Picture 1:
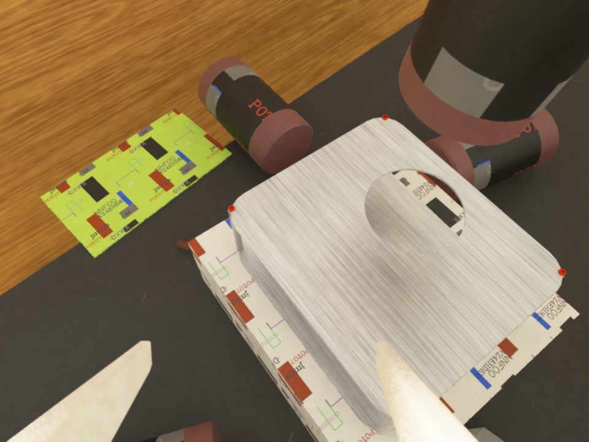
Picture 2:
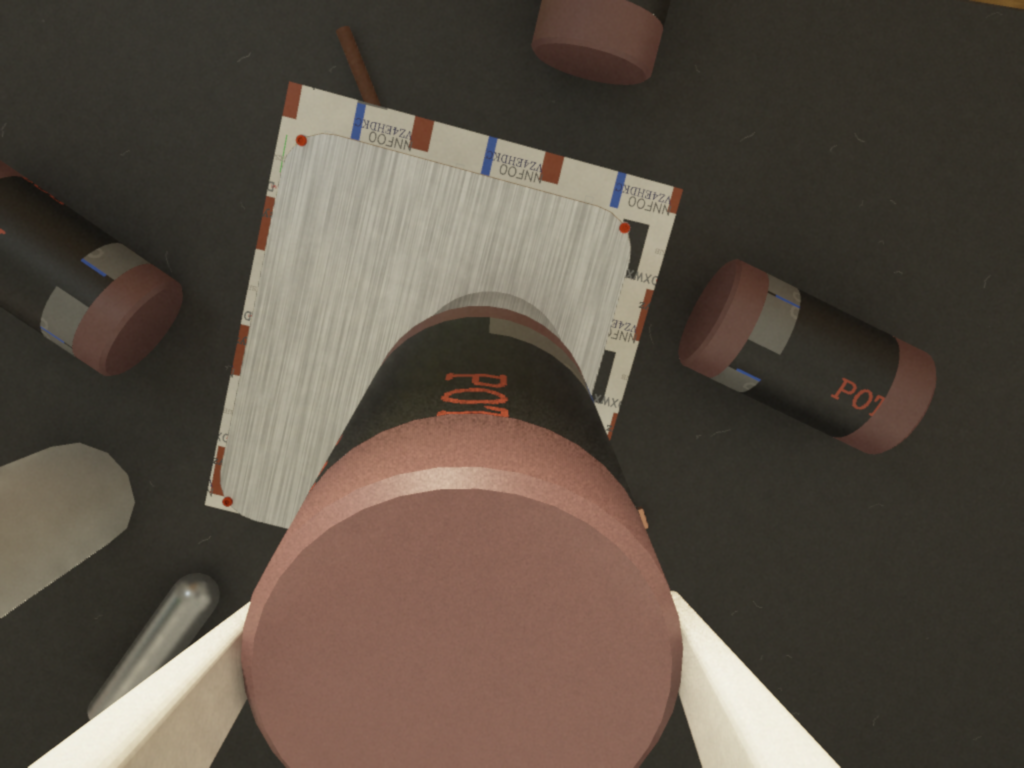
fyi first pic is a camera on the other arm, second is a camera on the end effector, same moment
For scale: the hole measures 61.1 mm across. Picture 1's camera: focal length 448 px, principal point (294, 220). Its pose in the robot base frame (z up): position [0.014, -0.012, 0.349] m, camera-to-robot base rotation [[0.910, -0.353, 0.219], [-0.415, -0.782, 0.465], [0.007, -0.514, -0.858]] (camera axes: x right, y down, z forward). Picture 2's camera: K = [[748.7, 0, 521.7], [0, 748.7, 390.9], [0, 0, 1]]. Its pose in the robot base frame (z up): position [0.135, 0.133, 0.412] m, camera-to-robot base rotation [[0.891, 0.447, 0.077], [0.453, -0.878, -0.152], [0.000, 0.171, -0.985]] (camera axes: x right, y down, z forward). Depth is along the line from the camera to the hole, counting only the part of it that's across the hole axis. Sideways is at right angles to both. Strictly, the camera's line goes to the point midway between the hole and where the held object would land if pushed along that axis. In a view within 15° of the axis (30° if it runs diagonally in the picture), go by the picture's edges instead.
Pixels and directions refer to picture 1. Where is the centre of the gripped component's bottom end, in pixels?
(462, 93)
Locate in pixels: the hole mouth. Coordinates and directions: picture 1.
(414, 208)
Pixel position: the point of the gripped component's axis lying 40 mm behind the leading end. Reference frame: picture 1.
(513, 14)
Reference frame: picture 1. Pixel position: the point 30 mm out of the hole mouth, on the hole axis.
(427, 179)
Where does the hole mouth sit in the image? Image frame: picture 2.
(489, 369)
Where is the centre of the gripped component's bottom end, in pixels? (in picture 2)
(480, 411)
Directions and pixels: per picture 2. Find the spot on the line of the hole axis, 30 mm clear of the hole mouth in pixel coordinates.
(485, 381)
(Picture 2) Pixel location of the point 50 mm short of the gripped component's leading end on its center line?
(476, 486)
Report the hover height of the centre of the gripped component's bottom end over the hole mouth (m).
0.0905 m
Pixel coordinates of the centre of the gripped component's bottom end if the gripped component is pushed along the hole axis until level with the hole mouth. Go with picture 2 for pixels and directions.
(493, 365)
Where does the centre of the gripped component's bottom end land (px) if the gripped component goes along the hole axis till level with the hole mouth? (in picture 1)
(414, 205)
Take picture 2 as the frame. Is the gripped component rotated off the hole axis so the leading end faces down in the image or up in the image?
up
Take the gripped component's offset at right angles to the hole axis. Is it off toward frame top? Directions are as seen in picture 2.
Yes
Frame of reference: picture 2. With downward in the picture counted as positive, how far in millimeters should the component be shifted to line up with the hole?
+1.3 mm
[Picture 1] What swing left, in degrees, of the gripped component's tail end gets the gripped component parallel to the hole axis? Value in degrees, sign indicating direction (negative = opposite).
7.5
